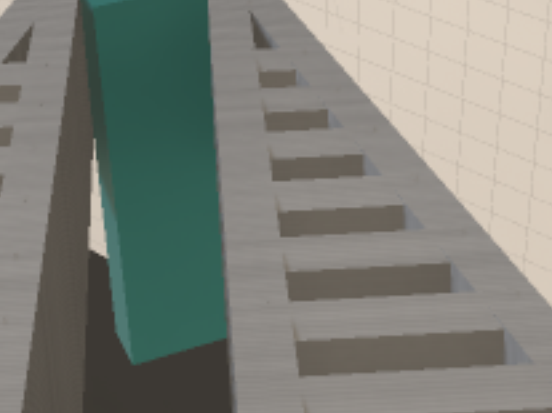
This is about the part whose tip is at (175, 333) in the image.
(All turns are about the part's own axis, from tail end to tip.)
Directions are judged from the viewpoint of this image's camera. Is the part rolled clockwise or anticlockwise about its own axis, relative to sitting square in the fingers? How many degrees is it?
Anticlockwise, 18 degrees
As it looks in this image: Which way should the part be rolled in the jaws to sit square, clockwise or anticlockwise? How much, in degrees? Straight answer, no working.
Clockwise, 18 degrees
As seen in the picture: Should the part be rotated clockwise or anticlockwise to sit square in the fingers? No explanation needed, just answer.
Clockwise
